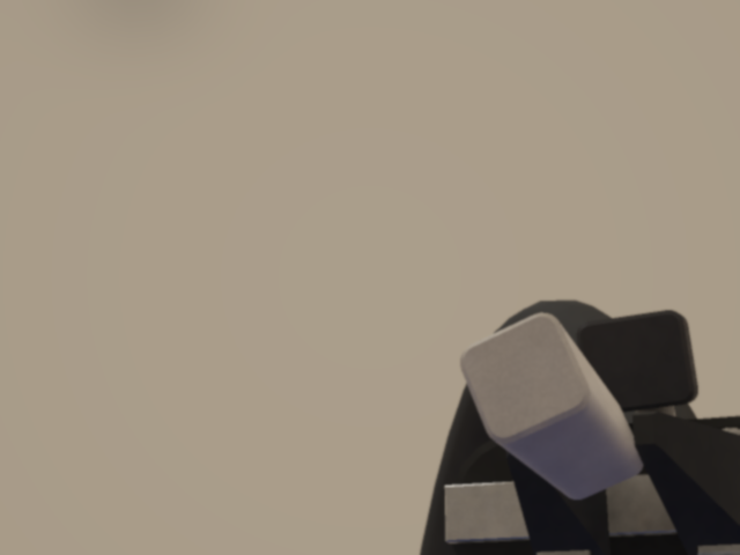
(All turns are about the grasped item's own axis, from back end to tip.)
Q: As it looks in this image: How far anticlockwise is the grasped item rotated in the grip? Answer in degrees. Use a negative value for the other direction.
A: 21
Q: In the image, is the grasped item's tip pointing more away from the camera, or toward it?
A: Toward
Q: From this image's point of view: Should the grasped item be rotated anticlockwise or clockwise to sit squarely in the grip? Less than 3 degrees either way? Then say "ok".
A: Clockwise
